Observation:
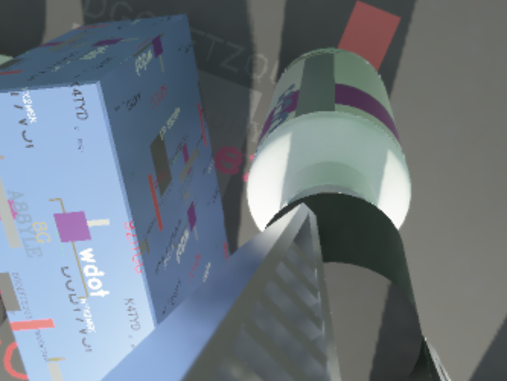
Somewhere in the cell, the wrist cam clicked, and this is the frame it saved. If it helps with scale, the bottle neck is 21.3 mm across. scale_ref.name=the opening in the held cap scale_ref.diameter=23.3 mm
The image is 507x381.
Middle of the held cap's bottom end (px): (330, 258)
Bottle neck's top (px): (328, 229)
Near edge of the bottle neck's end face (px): (328, 184)
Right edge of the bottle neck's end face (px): (378, 230)
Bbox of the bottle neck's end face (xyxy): [278, 184, 378, 272]
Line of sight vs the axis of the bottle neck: 31°
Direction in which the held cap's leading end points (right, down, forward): [0.00, -0.31, 0.95]
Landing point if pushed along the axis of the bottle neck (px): (330, 230)
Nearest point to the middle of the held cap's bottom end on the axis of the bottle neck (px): (327, 257)
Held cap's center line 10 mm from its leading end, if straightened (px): (330, 292)
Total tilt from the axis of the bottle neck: 0°
